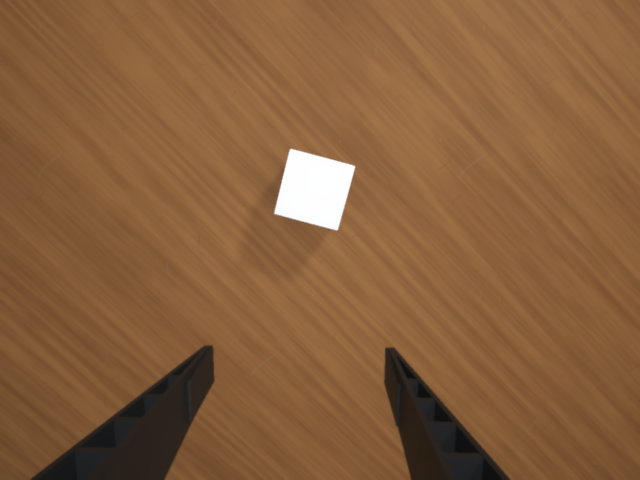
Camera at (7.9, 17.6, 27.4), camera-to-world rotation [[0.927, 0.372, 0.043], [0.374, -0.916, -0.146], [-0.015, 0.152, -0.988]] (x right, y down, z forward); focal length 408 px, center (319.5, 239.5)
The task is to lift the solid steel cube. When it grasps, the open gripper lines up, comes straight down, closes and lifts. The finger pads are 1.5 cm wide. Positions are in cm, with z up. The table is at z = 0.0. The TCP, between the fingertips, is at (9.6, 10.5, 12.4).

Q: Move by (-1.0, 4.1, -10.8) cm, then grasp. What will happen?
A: It slips out as the fingers close.
